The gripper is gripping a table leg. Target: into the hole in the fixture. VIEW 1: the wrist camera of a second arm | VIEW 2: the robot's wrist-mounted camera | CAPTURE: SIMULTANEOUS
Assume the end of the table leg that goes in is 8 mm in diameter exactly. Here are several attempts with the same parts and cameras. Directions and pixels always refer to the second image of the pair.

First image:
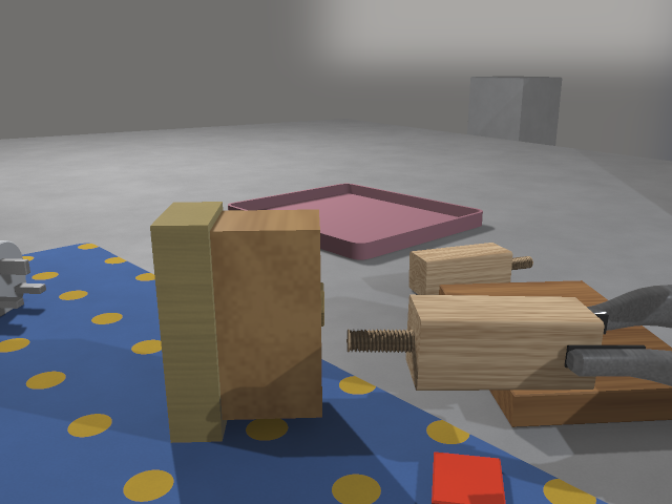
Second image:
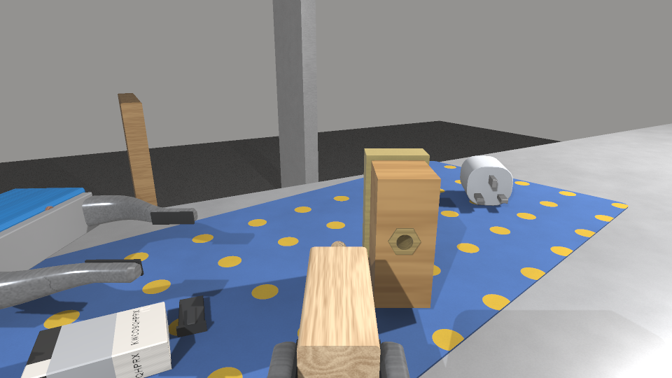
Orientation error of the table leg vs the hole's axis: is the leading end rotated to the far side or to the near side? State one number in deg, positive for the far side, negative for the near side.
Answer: -2
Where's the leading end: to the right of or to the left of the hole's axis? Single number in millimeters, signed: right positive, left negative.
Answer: -33.2
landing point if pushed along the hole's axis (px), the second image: (338, 241)

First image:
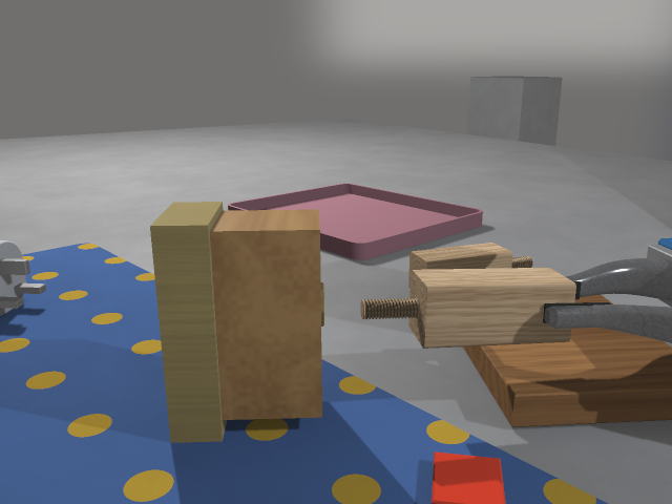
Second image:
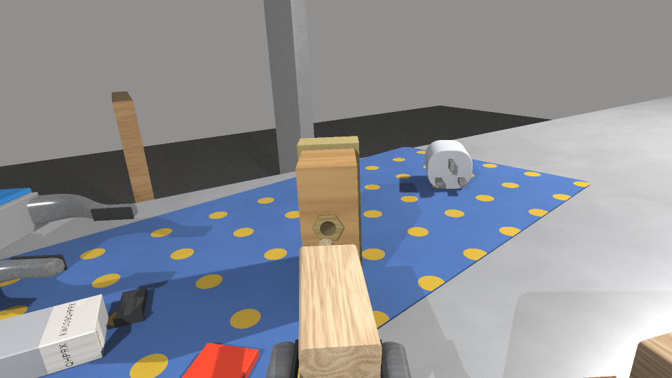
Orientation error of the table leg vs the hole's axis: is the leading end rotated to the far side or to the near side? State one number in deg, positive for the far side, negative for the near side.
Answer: -1
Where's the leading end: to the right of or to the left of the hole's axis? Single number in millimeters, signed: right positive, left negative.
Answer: -0.7
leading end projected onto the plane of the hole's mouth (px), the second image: (326, 232)

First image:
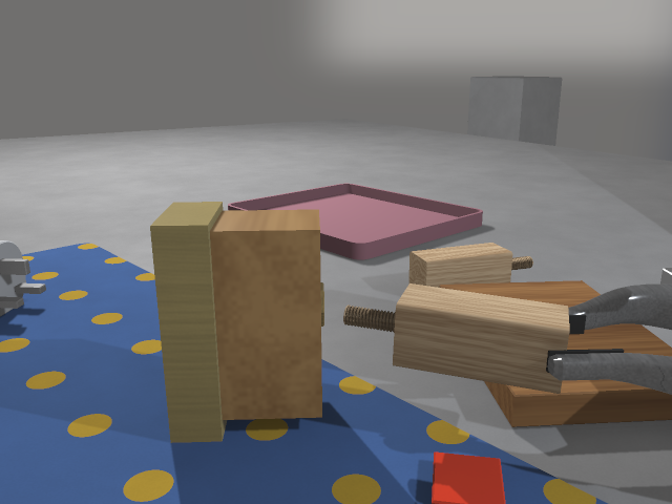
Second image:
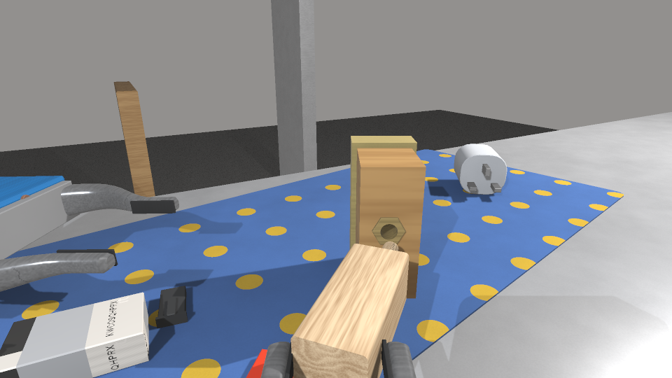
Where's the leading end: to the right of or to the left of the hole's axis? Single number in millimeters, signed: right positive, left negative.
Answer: -1.2
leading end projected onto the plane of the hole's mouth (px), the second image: (388, 240)
